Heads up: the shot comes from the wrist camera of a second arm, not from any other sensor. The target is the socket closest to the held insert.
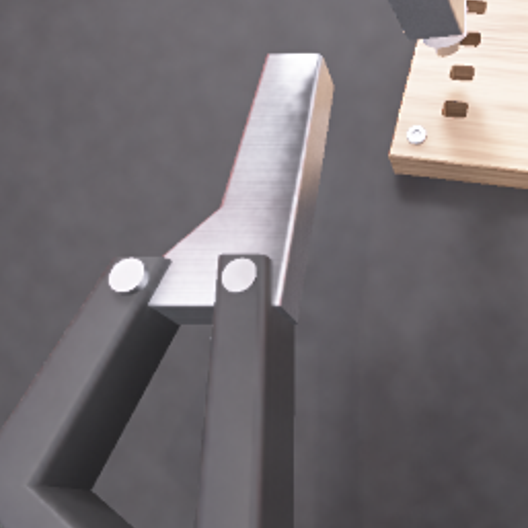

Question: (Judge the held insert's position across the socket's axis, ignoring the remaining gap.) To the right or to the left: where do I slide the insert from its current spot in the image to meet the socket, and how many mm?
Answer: To the right, 2.9 mm
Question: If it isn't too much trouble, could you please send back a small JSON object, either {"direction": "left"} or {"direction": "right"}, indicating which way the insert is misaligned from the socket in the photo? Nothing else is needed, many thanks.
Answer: {"direction": "left"}
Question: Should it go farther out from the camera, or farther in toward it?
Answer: Farther in toward the camera, 1.0 mm.
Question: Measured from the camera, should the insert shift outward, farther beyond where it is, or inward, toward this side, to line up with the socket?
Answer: Inward
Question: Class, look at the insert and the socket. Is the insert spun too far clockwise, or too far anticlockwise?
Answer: anticlockwise
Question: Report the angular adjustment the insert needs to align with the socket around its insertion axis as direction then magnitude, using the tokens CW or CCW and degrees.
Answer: CW 30
